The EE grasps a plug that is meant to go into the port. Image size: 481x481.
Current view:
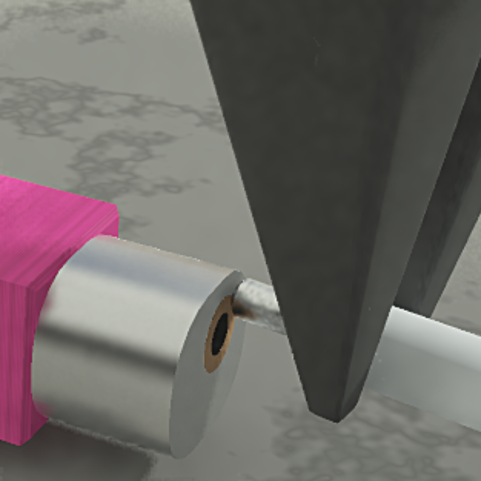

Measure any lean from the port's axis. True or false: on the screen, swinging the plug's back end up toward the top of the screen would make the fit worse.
False

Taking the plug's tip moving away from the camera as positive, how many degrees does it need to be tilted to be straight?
-7°

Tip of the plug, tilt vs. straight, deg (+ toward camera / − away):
-7°

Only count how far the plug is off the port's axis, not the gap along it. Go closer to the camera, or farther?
Closer.

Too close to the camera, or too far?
Too far.

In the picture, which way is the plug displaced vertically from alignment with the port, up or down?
Up

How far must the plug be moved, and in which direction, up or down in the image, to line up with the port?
5 mm down
